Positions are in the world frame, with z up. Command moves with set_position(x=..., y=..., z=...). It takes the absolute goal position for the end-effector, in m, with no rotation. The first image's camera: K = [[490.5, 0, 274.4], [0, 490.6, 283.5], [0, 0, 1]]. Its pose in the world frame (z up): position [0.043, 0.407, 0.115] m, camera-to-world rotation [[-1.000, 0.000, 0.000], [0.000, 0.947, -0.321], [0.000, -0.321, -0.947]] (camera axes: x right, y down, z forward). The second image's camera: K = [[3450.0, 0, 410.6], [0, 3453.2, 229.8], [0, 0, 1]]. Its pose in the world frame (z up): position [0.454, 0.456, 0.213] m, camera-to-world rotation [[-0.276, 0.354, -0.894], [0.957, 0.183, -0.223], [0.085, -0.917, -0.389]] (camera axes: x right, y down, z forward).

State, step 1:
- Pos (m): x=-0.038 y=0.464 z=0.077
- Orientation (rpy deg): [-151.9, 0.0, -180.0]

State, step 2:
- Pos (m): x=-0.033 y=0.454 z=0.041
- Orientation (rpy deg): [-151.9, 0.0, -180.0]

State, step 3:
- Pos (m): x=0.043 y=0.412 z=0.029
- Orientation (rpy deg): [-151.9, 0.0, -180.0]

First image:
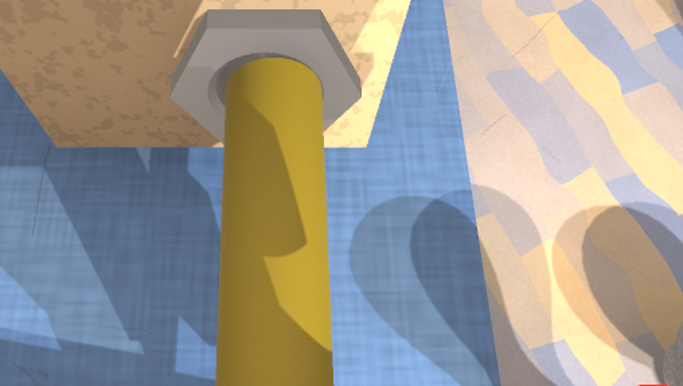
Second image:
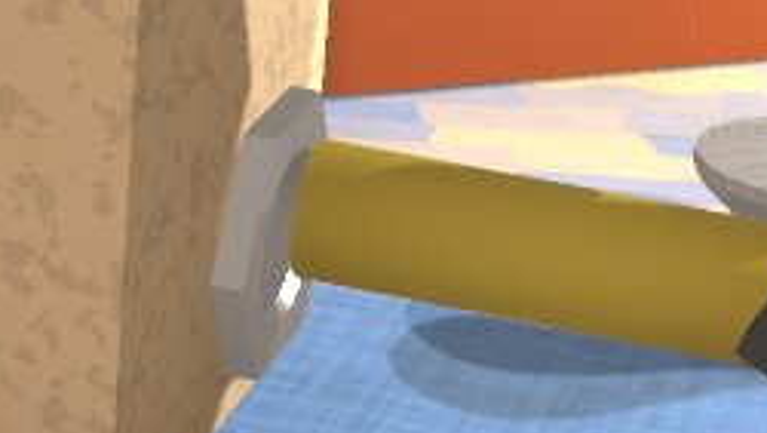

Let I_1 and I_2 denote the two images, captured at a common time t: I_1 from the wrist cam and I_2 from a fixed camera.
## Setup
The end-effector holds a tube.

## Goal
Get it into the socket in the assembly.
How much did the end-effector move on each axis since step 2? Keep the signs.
x=0.076 y=-0.042 z=-0.012

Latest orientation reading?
[-151.9, 0.0, -180.0]
